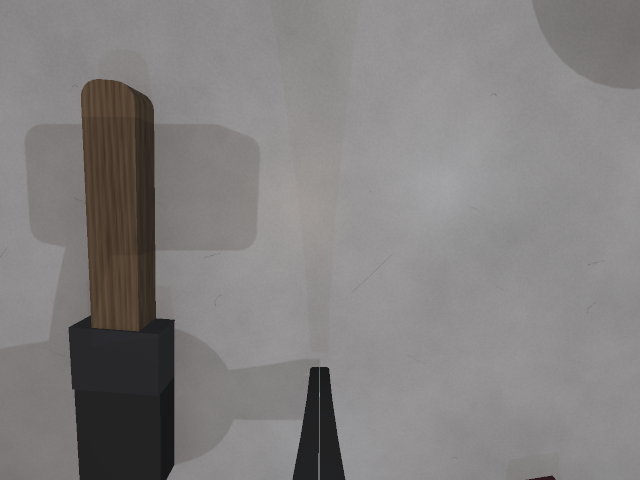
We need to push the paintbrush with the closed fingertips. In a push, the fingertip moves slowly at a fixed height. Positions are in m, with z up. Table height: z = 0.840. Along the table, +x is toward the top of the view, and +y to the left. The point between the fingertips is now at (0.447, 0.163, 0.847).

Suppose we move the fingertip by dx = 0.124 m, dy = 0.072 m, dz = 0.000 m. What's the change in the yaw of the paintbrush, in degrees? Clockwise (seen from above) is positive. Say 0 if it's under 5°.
0
